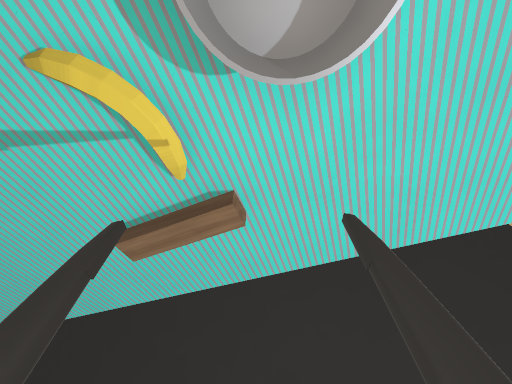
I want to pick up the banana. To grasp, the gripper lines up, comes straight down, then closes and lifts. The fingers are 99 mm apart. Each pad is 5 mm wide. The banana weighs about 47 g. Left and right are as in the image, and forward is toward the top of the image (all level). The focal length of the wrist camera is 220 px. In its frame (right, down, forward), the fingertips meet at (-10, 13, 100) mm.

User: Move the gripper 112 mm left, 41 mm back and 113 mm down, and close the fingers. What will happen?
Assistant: A finger hits the banana on the way in.

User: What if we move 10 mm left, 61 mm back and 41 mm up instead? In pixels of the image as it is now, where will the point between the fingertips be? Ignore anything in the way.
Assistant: (214, 380)

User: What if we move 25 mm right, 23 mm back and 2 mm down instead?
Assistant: (284, 249)

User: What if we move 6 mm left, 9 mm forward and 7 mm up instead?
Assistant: (215, 216)

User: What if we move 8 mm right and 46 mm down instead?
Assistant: (251, 170)
